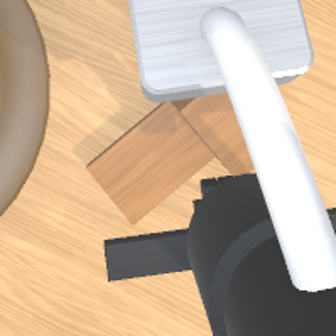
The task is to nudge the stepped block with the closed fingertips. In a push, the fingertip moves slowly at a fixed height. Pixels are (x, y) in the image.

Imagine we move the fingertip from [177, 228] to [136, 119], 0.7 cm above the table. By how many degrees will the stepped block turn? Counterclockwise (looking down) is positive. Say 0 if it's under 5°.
-58
